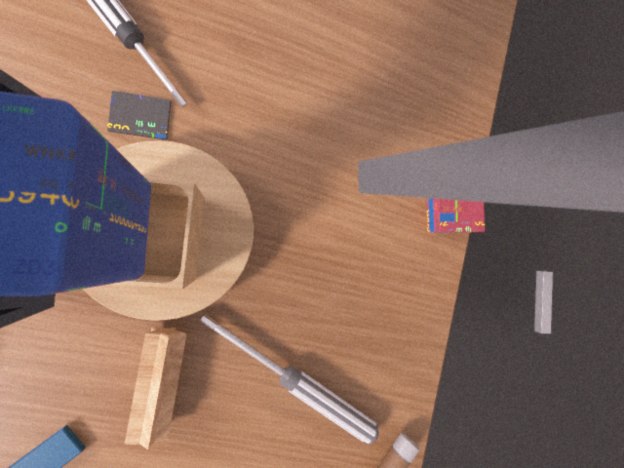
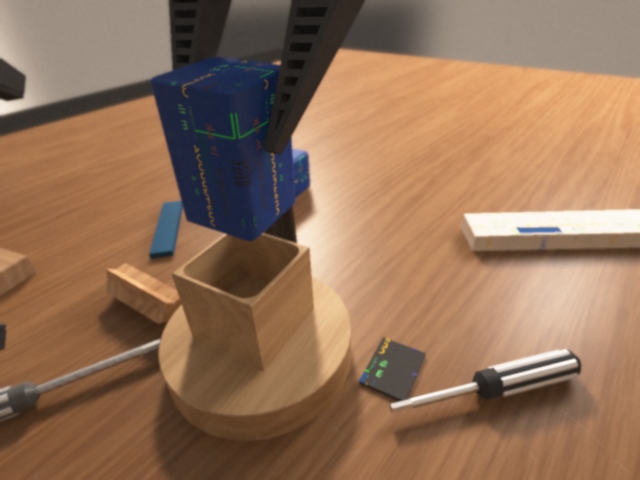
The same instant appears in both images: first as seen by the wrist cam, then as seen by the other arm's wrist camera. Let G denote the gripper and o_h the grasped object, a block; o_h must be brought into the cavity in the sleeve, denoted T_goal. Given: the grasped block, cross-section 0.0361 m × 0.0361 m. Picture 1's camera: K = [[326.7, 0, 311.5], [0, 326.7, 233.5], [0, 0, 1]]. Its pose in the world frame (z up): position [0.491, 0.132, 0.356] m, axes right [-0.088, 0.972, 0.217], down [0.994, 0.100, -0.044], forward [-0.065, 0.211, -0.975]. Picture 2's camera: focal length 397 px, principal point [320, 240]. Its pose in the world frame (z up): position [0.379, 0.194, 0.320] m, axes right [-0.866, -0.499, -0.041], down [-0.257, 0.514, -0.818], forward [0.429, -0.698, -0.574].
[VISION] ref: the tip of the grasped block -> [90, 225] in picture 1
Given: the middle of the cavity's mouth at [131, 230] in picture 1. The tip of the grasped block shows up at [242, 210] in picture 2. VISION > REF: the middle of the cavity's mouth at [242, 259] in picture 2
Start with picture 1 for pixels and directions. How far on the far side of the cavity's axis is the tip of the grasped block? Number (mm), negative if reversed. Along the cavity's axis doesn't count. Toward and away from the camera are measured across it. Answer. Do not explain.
+5.8
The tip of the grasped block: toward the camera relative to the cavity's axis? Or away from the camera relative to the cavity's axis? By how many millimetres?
5.8 mm away
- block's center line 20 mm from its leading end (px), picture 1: [60, 217]
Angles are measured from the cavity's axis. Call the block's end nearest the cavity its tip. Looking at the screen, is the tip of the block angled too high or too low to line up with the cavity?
Too low
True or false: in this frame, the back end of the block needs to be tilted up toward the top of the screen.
False
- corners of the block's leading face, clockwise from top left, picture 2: [185, 220], [234, 184], [296, 201], [252, 242]
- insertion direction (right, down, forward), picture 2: [0.04, 0.82, 0.57]
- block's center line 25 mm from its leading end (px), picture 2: [234, 158]
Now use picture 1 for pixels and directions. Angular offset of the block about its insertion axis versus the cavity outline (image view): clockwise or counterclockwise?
counterclockwise
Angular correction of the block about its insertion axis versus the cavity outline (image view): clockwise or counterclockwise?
clockwise
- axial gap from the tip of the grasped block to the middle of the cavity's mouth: 23.3 mm
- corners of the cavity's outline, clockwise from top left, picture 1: [81, 173], [190, 187], [179, 284], [67, 277]
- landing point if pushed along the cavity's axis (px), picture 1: [116, 229]
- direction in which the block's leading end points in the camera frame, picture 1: [-0.24, 0.09, 0.97]
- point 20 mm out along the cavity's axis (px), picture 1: [113, 227]
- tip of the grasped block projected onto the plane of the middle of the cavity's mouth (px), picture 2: [250, 252]
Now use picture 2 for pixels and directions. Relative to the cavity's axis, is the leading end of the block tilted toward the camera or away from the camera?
away
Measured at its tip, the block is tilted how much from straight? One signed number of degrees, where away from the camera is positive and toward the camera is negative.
+2.5°
